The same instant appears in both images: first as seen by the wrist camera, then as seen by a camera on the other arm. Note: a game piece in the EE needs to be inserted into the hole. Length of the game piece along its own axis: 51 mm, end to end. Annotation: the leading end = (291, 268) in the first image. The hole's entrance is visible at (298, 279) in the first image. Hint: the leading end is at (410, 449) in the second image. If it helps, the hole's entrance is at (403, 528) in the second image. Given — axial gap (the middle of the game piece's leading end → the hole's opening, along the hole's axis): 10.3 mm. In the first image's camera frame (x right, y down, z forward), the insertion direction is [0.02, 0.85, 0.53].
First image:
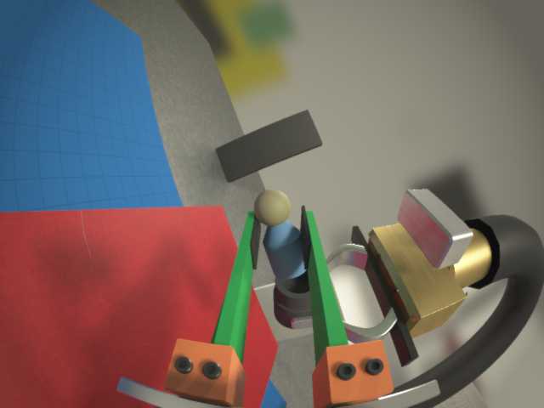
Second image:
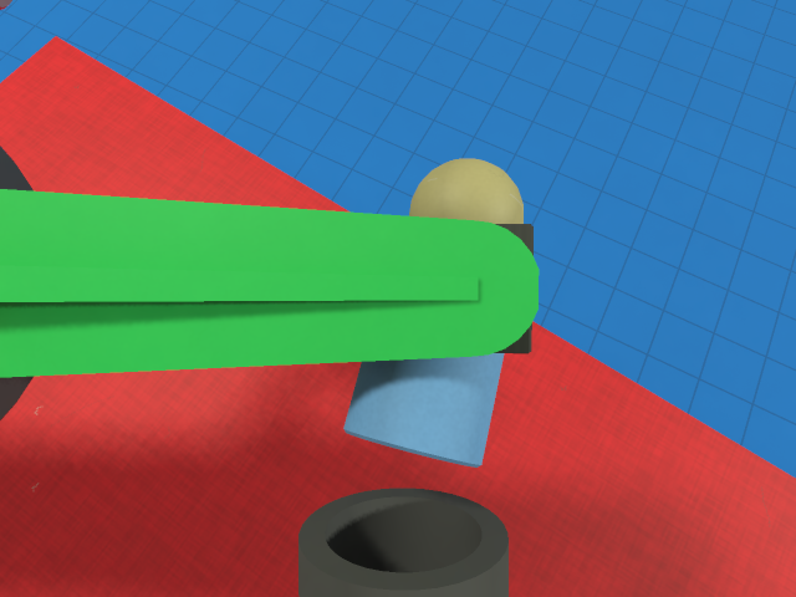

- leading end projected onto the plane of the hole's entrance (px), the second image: (410, 512)

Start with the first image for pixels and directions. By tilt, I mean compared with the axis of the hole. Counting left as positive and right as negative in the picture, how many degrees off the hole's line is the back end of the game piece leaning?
17°

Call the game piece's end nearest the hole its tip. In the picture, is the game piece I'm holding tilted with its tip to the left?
No
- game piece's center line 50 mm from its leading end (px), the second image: (476, 172)
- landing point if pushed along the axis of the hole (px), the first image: (290, 278)

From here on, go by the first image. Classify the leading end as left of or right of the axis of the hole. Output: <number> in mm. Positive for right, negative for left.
-5

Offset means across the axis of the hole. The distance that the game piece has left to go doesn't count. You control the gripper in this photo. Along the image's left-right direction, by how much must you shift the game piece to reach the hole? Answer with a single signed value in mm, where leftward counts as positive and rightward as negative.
-5 mm

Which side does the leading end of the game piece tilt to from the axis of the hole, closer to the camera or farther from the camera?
closer
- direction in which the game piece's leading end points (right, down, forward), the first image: [0.28, 0.91, 0.29]
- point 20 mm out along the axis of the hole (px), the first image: (300, 258)
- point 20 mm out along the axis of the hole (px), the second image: (403, 395)
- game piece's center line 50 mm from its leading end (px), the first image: (267, 192)
